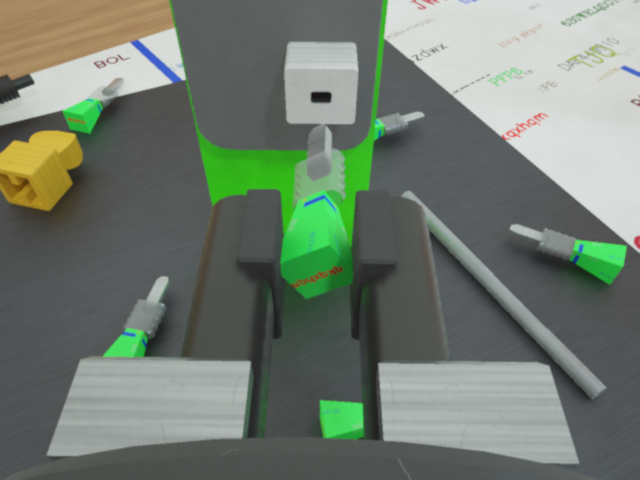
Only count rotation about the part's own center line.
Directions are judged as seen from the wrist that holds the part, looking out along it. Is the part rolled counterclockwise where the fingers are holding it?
Yes
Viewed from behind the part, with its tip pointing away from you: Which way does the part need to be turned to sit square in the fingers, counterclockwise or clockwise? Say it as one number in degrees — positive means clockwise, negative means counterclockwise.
31
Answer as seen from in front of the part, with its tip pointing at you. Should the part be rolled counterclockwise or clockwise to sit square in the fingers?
Counterclockwise
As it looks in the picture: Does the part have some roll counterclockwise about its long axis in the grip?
Yes
